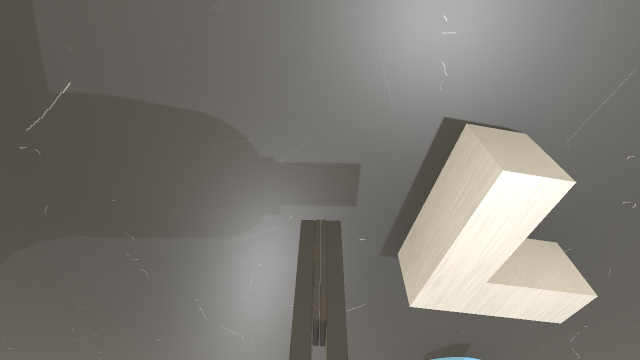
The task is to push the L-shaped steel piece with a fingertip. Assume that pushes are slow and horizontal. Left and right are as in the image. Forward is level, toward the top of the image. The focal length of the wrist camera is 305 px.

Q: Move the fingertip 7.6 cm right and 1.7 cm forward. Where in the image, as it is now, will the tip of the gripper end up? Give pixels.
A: (540, 202)

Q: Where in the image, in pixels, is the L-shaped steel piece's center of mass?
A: (483, 248)

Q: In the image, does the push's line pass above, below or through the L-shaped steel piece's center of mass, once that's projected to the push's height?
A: Above it

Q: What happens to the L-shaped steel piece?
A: It slides, and turns clockwise by about 35° (seen from above).

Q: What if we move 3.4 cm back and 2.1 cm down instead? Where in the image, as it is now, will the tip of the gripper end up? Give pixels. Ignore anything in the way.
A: (321, 247)

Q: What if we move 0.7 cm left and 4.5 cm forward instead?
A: (296, 128)

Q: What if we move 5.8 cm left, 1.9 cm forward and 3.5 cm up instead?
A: (93, 282)

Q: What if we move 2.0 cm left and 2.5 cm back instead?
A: (275, 271)

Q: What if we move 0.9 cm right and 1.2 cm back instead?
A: (343, 252)
